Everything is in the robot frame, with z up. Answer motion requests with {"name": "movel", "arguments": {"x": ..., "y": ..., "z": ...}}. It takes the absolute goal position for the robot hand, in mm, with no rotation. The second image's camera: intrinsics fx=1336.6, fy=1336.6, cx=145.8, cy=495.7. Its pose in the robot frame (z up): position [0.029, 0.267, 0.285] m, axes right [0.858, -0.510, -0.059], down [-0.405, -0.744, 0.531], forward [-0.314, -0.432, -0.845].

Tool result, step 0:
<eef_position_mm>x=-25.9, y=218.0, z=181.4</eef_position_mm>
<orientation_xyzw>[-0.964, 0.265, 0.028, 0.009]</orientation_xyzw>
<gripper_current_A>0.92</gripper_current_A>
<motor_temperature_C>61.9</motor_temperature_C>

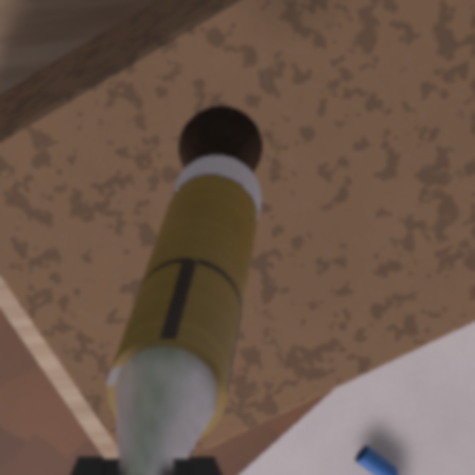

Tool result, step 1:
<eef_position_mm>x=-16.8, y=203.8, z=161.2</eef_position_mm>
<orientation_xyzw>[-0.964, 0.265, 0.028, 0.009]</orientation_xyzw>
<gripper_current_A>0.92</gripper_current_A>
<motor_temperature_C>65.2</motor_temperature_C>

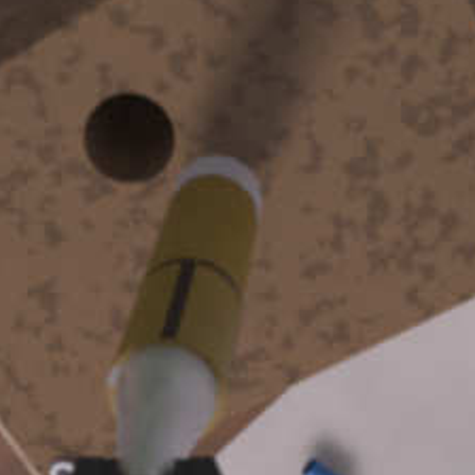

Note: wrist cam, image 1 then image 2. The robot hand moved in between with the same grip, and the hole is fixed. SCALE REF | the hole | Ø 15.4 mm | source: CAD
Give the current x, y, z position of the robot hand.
x=-16.8, y=203.8, z=161.2
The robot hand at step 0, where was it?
x=-25.9, y=218.0, z=181.4
